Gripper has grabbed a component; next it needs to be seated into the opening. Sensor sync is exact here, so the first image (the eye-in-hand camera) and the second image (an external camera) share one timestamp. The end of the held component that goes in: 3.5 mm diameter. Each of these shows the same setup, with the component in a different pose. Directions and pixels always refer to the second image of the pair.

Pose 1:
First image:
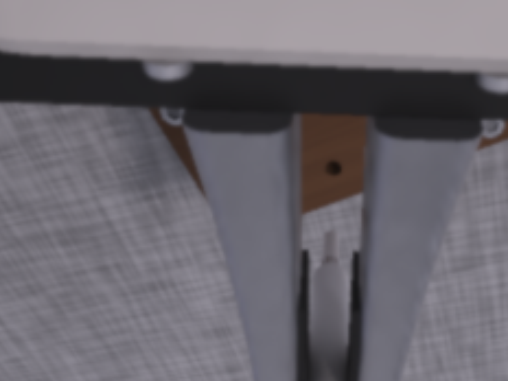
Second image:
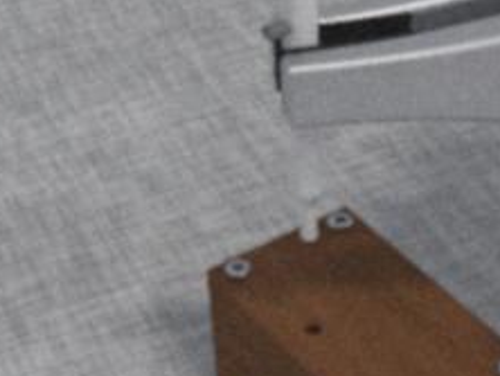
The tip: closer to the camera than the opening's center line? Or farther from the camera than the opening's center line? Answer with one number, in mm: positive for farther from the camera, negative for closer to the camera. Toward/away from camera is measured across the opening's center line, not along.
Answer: 0.0

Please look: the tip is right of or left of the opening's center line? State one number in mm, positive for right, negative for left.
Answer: 0.0

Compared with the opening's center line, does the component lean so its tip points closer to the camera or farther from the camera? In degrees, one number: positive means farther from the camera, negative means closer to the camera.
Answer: 0
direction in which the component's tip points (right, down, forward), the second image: [0.07, 0.78, 0.62]

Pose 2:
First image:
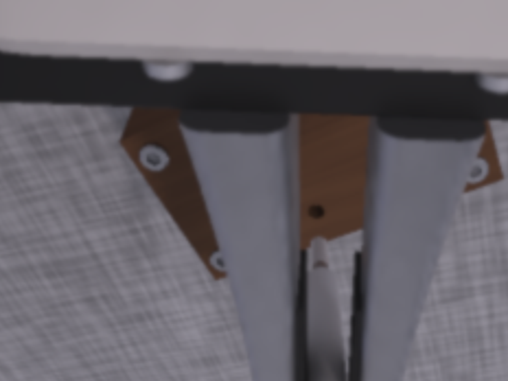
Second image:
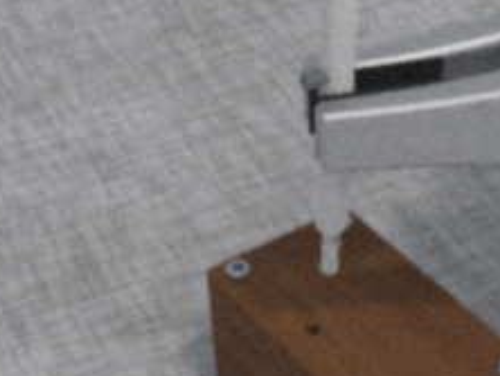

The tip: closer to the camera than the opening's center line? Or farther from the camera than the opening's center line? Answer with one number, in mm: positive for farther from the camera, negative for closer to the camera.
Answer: -0.4

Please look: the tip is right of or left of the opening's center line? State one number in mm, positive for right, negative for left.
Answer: +4.1

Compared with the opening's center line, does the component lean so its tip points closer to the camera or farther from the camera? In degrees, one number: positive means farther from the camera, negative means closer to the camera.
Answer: +3
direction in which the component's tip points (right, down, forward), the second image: [0.02, 0.75, 0.67]
